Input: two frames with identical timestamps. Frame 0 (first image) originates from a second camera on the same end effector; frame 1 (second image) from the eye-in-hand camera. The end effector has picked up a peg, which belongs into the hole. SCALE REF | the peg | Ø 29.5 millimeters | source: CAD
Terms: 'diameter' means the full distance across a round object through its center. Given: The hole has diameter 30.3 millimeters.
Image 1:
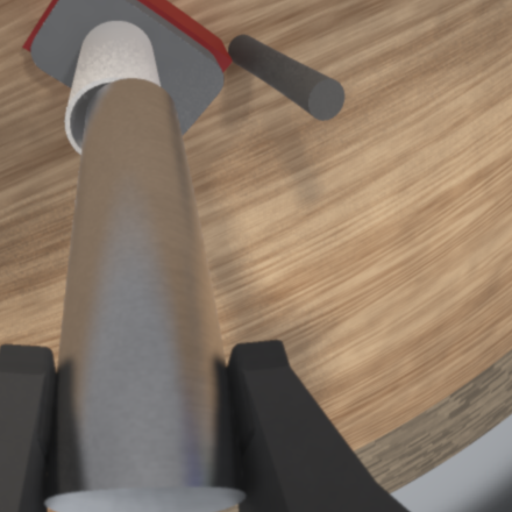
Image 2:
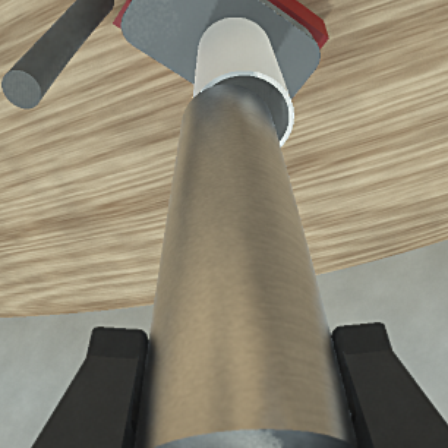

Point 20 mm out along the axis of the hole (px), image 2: [246, 150]
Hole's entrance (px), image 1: [115, 124]
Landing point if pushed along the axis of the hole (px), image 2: [227, 125]
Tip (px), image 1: [131, 119]
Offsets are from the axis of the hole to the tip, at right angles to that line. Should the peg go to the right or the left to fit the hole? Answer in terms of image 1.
It should go to the left.
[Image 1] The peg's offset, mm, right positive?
5 mm
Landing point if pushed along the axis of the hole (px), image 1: [131, 118]
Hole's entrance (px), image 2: [242, 119]
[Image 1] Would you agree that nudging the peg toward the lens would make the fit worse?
Yes
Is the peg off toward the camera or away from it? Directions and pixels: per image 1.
toward
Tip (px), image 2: [227, 127]
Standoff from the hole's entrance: 1 mm
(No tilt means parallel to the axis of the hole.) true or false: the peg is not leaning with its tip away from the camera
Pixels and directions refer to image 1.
true
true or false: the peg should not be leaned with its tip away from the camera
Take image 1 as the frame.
false
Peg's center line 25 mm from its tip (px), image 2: [229, 164]
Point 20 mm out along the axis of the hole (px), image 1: [115, 157]
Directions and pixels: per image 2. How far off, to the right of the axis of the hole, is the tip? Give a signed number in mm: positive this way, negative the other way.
-5
